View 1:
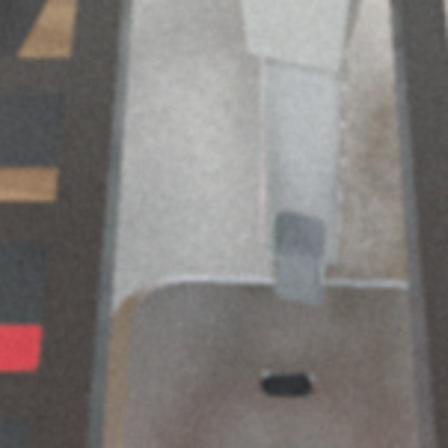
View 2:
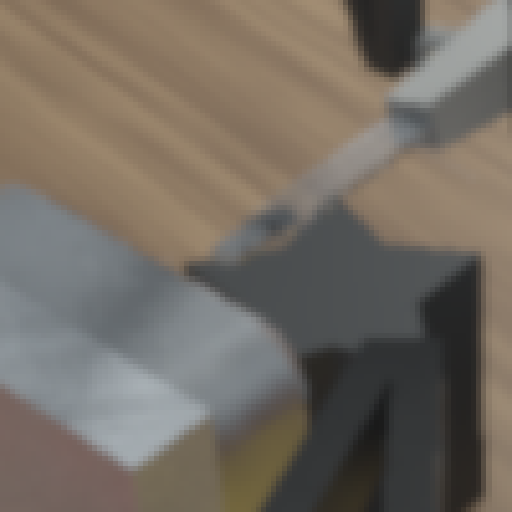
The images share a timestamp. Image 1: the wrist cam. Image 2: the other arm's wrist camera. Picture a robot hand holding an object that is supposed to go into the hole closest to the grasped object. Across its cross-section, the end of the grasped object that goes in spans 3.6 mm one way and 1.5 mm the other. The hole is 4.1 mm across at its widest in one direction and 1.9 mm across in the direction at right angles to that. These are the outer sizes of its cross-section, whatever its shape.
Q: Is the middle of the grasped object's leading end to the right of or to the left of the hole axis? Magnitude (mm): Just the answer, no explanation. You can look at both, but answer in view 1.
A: 0 mm
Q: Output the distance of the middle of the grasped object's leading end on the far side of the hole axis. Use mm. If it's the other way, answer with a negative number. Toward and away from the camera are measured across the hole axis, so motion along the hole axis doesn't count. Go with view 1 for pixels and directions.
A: 0
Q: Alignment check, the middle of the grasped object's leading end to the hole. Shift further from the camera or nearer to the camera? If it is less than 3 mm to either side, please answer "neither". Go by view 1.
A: neither
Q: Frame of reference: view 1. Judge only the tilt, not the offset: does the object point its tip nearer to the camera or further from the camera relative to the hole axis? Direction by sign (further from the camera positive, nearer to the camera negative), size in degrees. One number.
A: -1
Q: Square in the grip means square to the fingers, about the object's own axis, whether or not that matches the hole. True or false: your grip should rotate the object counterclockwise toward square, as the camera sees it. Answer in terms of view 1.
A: True
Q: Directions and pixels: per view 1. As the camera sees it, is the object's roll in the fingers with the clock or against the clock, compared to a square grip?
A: with the clock
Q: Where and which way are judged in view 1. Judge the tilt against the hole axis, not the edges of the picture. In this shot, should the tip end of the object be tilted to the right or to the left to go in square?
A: It should be tilted to the left.
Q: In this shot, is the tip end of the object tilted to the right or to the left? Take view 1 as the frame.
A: It's tilted to the right.
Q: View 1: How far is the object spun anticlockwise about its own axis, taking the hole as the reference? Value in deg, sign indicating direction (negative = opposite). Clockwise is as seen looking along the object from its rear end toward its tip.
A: -17
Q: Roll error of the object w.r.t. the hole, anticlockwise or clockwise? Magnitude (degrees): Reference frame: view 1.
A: 17° clockwise
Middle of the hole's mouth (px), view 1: [287, 384]
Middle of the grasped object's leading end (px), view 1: [298, 293]
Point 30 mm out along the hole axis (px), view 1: [315, 135]
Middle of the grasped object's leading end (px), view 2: [224, 256]
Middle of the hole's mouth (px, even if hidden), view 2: [127, 320]
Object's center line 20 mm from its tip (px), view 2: [365, 157]
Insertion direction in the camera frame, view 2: [-0.65, 0.50, -0.58]
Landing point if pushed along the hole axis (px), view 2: [127, 321]
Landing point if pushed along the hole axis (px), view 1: [288, 383]
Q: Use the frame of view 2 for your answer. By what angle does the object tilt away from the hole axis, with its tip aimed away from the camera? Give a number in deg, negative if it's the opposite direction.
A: -3
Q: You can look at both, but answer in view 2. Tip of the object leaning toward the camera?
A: Yes
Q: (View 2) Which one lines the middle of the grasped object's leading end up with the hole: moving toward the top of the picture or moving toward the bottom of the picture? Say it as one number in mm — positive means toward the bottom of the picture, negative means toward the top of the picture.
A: 0
